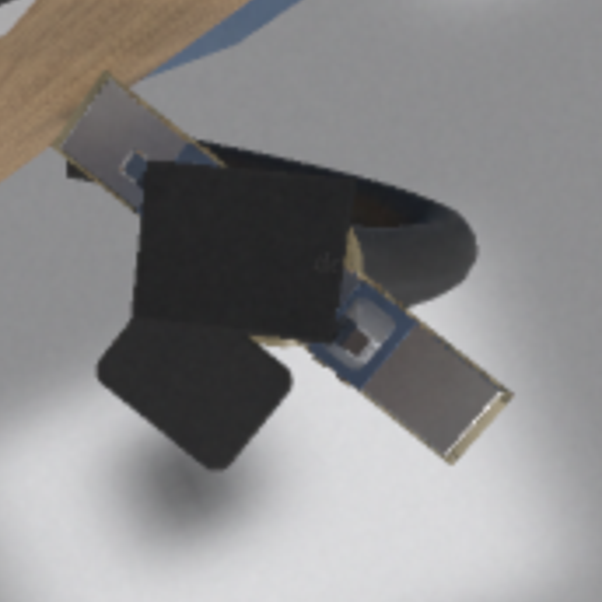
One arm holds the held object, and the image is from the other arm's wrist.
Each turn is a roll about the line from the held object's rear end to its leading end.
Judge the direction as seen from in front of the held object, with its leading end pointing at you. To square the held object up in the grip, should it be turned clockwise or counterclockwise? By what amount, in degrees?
clockwise, 32°

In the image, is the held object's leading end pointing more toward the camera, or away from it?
toward

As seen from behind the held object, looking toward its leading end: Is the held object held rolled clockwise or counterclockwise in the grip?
clockwise

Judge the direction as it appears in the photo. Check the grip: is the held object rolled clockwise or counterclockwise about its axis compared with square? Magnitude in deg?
counterclockwise, 32°
